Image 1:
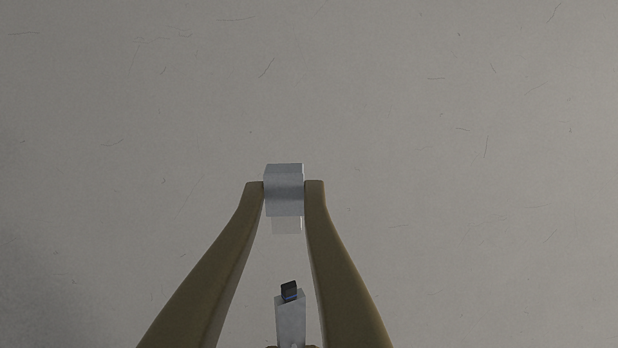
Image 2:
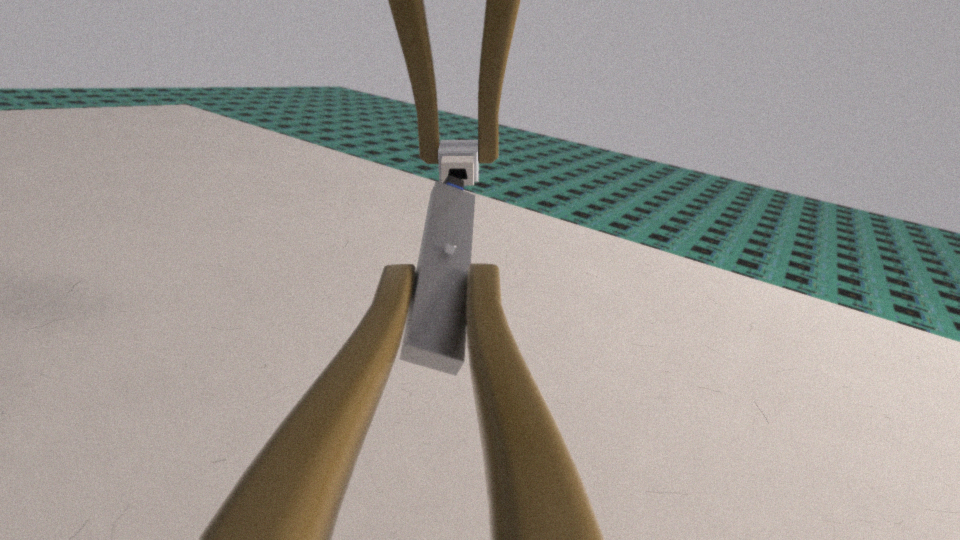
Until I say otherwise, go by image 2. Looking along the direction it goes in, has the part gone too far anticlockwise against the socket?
No
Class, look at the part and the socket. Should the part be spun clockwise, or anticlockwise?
anticlockwise
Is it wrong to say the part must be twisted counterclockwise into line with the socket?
No
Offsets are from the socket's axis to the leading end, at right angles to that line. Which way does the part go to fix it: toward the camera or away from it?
Away from the camera, 4.4 mm.
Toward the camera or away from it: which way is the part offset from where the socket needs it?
Toward
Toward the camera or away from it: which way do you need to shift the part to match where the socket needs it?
Away
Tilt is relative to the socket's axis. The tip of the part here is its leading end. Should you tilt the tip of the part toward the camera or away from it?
away
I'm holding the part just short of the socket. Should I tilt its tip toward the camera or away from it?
Away from the camera.
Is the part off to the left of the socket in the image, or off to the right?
It's off to the left.
